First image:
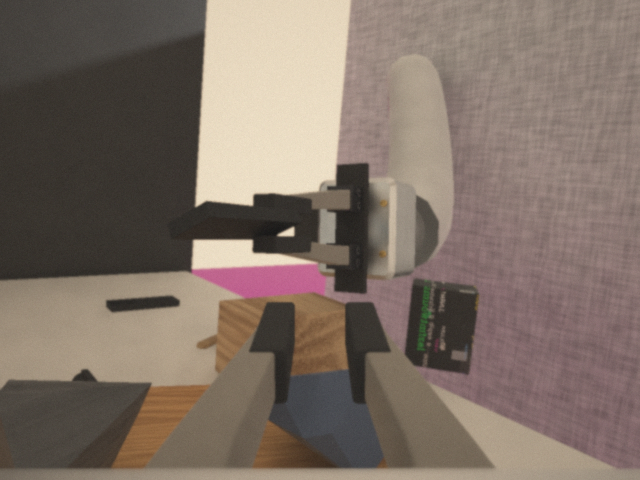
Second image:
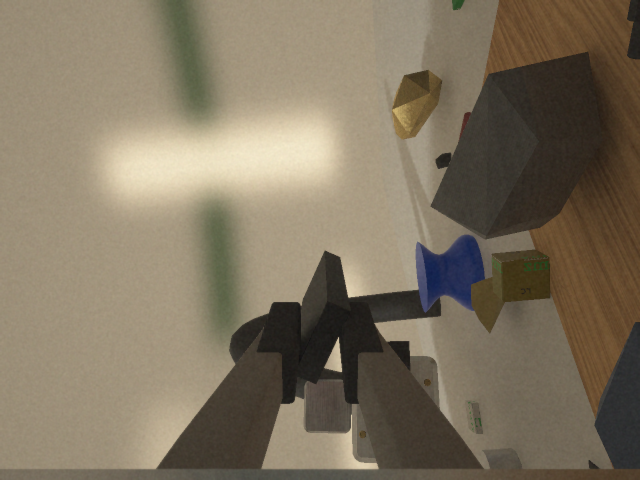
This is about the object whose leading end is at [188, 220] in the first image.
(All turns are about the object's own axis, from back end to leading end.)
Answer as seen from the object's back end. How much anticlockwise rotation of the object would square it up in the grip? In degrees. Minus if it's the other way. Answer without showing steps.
24
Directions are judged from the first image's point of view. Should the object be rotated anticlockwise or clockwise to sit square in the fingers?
clockwise
